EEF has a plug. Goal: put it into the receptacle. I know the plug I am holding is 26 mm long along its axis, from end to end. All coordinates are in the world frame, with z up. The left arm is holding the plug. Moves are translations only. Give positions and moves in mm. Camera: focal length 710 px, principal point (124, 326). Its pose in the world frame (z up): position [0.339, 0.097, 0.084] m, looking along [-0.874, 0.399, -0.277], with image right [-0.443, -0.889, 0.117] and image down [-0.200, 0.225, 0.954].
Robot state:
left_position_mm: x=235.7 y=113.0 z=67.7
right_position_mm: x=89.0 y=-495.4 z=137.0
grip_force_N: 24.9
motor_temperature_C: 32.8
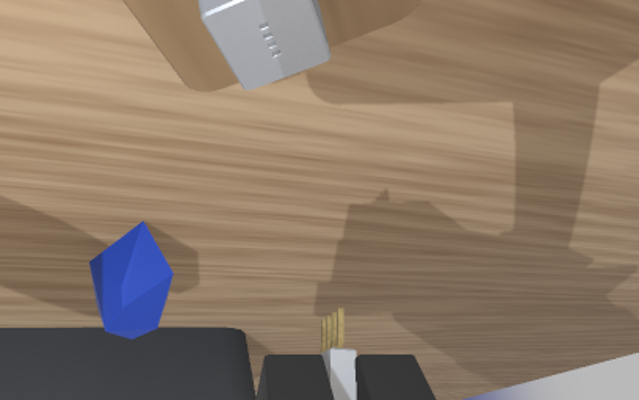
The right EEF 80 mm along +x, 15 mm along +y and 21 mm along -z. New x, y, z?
x=169.0 y=-480.4 z=116.0
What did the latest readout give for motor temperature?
32.8 C
